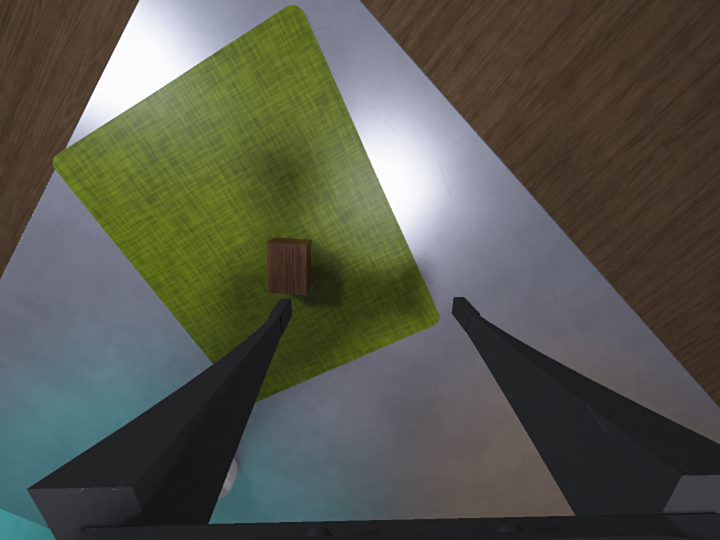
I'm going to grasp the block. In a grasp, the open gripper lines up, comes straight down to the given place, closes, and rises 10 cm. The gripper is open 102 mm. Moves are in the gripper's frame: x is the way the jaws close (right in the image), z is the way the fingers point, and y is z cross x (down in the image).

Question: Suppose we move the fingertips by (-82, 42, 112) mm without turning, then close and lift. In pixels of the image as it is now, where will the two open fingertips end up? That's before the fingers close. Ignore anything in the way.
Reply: (243, 296) and (337, 295)

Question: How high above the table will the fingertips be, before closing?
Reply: 16 mm

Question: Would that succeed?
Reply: No.
